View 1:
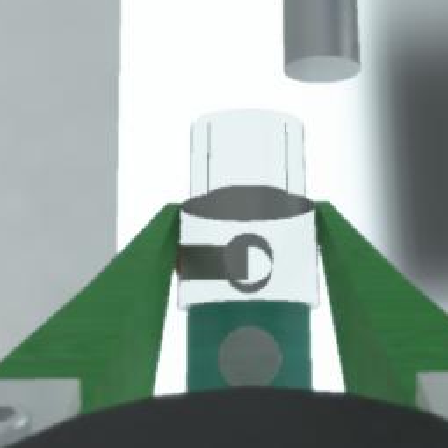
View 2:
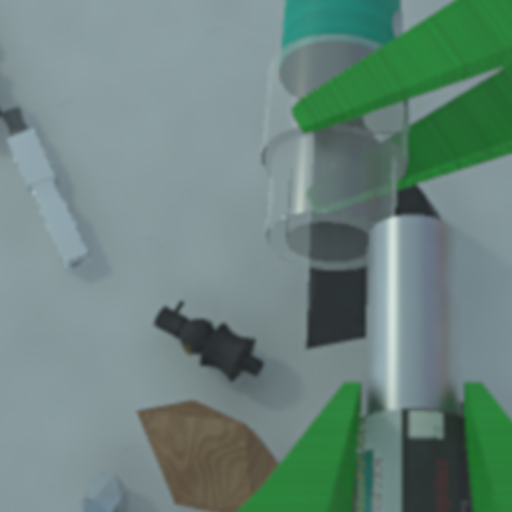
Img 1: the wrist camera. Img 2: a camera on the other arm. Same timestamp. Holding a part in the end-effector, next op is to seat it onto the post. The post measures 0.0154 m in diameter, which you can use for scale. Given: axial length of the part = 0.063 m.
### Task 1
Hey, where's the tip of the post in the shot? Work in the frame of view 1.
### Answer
[321, 70]
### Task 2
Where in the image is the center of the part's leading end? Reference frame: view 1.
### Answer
[247, 126]
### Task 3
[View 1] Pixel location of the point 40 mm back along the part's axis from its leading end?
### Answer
[248, 319]
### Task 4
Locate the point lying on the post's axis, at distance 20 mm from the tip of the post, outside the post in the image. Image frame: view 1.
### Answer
[325, 169]
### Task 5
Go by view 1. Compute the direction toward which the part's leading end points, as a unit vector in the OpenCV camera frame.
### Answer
[-0.02, -0.94, 0.34]
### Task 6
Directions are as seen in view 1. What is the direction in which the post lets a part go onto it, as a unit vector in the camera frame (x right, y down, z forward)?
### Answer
[-0.01, -0.95, 0.32]
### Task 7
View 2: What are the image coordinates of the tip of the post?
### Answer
[412, 236]
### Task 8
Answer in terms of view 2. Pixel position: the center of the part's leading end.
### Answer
[329, 242]
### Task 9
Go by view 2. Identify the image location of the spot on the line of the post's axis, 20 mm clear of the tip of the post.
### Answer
[412, 139]
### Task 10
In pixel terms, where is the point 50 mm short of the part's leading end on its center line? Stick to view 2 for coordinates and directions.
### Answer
[341, 29]
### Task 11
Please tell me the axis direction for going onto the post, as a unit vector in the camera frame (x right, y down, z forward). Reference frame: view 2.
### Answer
[0.00, 0.89, -0.45]
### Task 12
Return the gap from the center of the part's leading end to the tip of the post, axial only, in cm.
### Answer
0.6 cm
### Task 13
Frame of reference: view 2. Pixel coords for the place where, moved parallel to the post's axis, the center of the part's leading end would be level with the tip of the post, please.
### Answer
[328, 273]
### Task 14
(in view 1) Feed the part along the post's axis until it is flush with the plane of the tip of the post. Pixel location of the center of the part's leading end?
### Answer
[247, 97]
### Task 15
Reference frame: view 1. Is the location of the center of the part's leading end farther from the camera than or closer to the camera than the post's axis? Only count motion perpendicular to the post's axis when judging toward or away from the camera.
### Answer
Farther
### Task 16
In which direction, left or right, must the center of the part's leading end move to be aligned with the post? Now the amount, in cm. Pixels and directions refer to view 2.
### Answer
Right, 1.5 cm
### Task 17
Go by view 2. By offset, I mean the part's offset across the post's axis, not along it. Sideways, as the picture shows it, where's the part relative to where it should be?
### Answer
Too far left
